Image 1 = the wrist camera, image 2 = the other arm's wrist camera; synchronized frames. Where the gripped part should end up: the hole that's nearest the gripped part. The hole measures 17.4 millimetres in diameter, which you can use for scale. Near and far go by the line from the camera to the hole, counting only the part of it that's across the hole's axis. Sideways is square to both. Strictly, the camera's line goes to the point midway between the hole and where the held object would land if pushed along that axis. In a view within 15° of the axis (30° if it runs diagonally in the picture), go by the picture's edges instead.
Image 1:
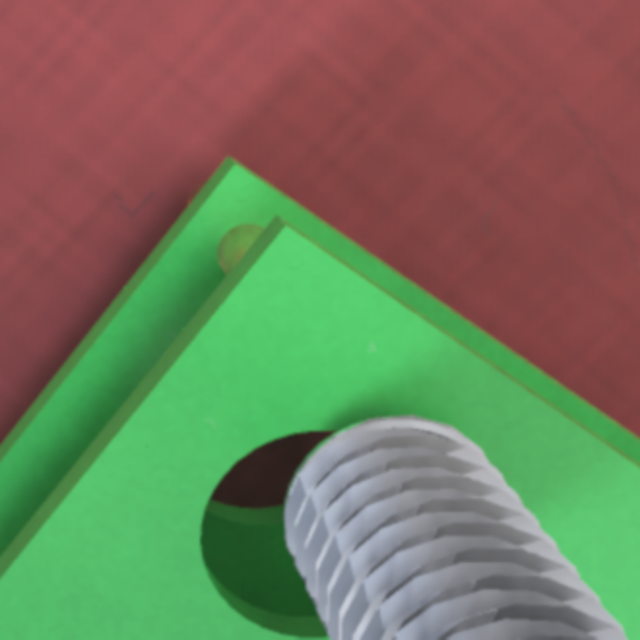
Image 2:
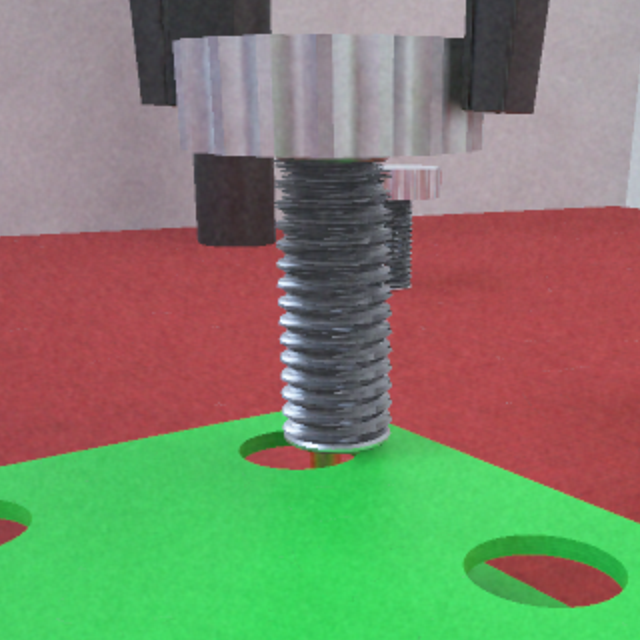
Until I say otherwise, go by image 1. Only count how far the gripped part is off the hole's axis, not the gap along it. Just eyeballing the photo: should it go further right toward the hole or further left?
It should go further left.

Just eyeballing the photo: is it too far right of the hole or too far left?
It's too far right.

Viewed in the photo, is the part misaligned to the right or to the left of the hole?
Right
